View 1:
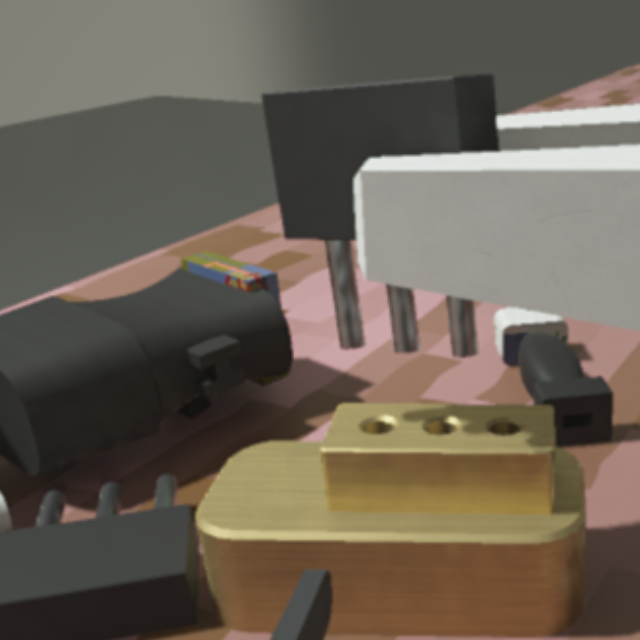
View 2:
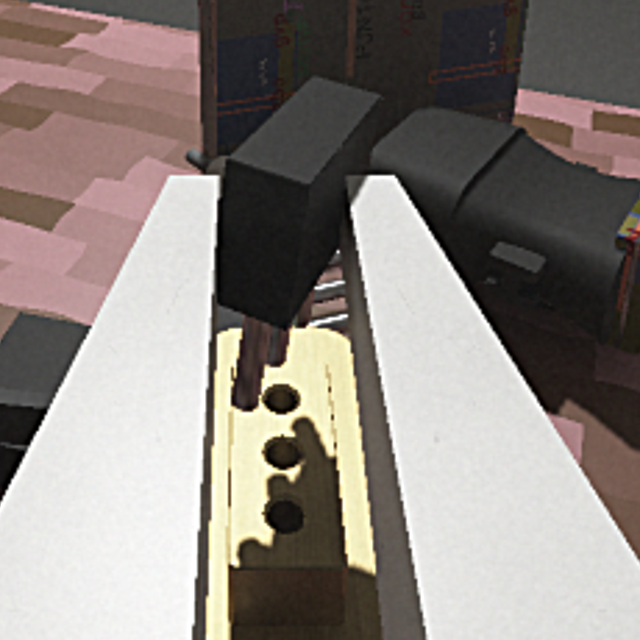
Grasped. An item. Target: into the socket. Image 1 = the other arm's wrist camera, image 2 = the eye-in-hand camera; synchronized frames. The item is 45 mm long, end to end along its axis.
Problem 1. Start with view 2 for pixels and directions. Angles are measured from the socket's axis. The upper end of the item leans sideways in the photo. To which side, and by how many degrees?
Right, 7°
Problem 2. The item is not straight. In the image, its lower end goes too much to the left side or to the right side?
left
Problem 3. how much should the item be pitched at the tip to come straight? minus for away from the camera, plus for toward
-5°
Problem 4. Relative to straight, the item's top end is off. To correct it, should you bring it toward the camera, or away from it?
toward
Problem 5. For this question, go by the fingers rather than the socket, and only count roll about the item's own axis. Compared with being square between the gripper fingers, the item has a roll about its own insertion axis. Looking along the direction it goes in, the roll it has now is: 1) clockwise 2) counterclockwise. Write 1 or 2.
1
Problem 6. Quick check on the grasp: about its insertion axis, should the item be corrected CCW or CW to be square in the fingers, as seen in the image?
CCW
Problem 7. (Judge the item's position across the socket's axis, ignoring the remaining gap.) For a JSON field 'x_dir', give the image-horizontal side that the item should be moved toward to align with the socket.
right
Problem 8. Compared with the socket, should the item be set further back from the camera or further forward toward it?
Further forward
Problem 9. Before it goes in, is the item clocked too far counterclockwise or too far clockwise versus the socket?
clockwise
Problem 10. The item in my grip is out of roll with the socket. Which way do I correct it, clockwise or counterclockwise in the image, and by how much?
Counterclockwise, by 24°.
